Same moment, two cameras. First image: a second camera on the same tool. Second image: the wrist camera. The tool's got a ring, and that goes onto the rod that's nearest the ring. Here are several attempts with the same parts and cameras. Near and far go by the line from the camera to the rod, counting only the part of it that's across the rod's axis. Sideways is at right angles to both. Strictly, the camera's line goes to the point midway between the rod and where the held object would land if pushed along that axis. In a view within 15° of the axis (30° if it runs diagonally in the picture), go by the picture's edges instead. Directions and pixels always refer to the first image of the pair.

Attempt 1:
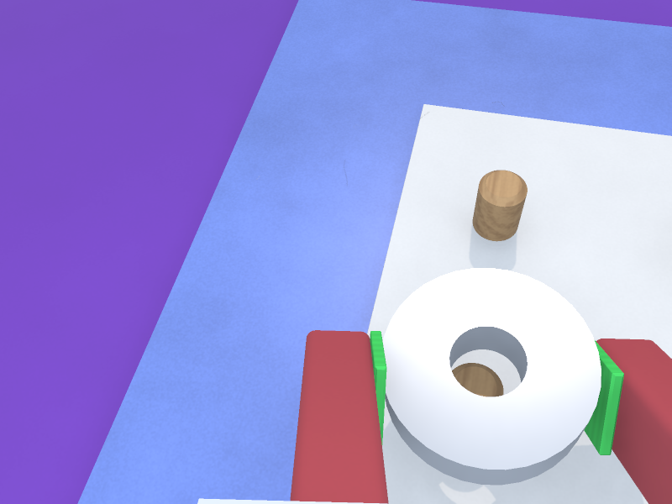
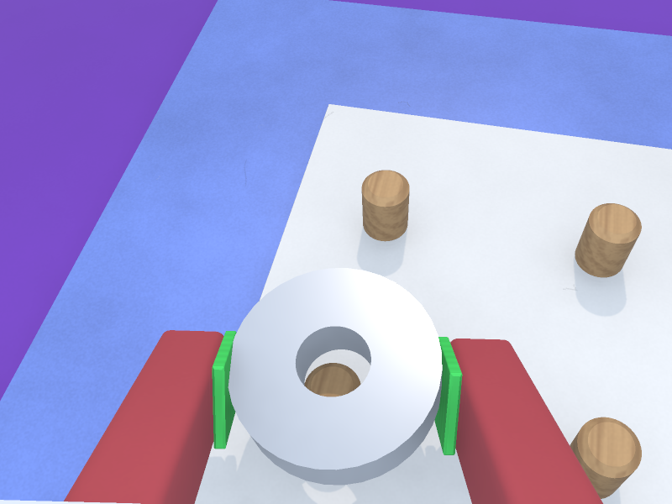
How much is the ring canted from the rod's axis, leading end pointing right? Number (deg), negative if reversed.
2
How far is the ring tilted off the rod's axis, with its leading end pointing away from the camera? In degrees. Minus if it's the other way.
3
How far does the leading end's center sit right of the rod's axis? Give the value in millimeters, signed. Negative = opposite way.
1.7
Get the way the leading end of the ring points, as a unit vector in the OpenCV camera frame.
[0.12, 0.53, 0.84]

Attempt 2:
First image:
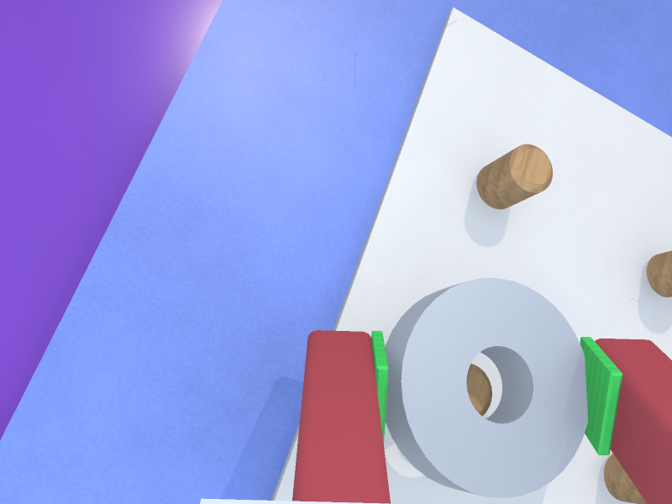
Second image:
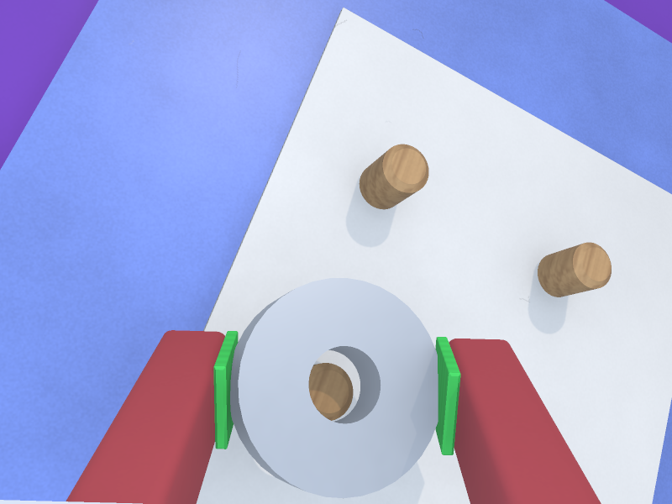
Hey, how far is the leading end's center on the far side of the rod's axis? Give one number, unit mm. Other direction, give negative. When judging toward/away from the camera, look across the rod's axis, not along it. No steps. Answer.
-1.0
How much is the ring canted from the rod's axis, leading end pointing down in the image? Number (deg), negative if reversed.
0
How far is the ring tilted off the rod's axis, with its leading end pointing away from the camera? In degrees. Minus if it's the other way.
1
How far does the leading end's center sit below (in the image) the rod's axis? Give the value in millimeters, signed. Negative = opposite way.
-1.3
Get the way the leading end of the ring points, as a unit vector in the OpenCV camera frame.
[-0.32, 0.20, 0.93]

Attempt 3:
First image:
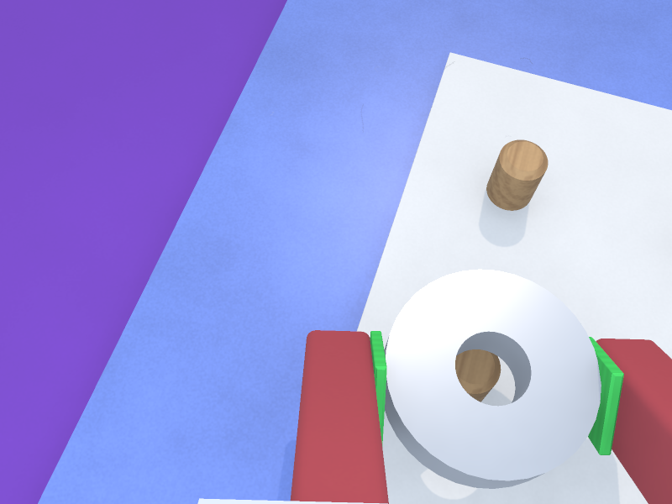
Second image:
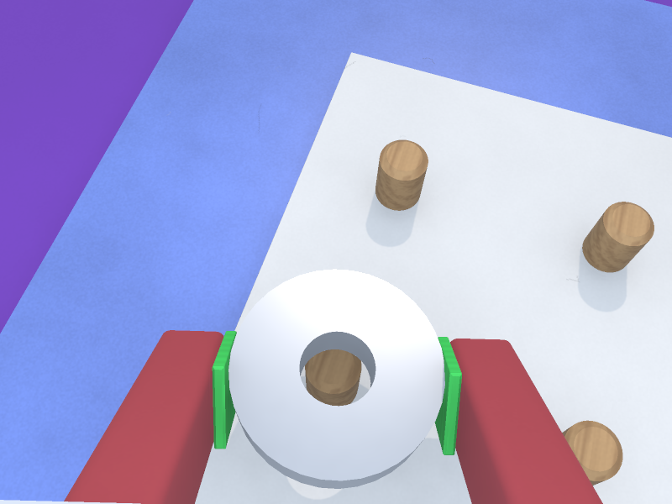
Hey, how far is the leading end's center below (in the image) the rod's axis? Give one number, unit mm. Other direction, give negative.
5.1
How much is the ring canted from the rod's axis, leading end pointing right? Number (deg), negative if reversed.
-1
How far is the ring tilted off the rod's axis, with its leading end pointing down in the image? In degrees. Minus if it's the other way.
0
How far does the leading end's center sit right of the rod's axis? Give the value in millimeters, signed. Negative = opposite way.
0.3
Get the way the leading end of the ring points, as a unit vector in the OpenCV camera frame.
[-0.04, 0.44, 0.90]

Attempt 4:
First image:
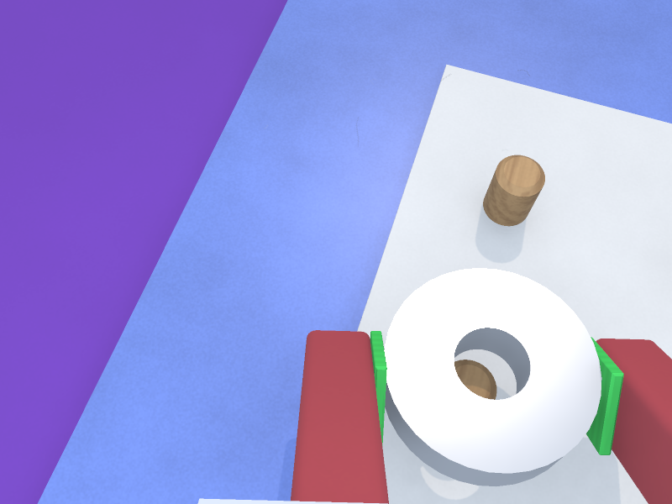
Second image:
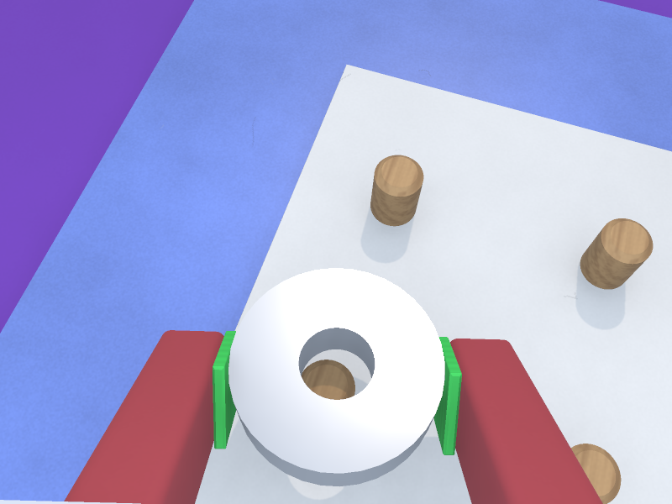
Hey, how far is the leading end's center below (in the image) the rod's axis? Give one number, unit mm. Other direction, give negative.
0.0
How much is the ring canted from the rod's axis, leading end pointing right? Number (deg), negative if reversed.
1
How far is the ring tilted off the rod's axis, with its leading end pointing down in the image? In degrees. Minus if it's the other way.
4
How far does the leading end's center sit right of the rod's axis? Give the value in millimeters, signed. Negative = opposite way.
2.0
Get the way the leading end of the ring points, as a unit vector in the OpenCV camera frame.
[-0.01, 0.50, 0.86]

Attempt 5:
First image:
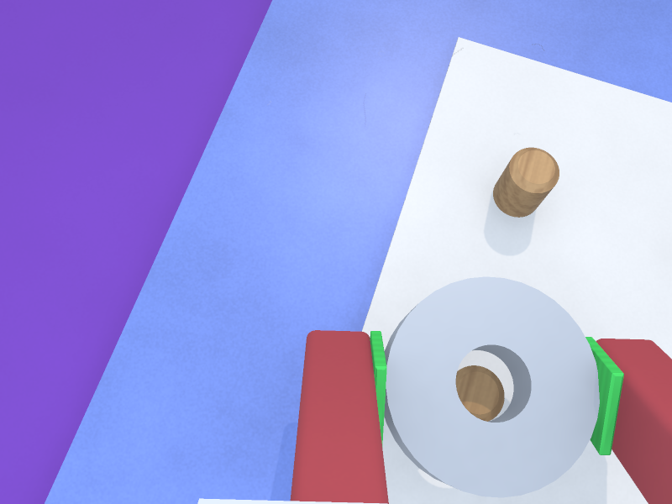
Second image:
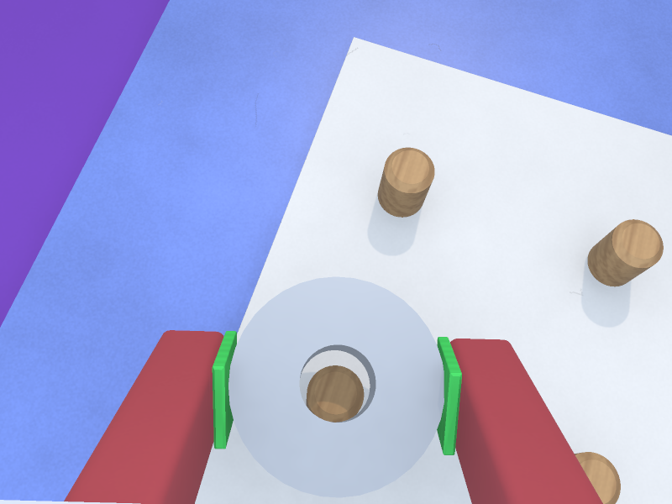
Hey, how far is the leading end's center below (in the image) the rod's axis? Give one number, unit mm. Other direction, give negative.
-1.1
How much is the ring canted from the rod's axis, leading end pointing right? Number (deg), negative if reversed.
0
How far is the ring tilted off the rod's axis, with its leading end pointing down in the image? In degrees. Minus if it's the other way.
-6
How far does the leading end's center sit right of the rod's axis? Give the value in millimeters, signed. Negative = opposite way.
-0.4
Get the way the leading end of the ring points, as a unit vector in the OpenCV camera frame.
[-0.06, 0.23, 0.97]
